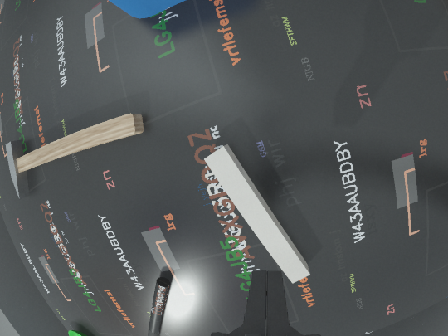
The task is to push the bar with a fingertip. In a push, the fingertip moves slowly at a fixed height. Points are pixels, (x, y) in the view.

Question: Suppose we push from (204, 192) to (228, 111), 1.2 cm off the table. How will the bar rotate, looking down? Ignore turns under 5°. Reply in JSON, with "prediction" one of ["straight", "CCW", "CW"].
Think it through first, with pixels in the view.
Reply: In the view, it goes mostly up.
The center of mass is at (261, 219).
The push's line passes left of the center of mass.
Pushing up, left of the center of mass, turns it clockwise.
Answer: {"prediction": "CW"}
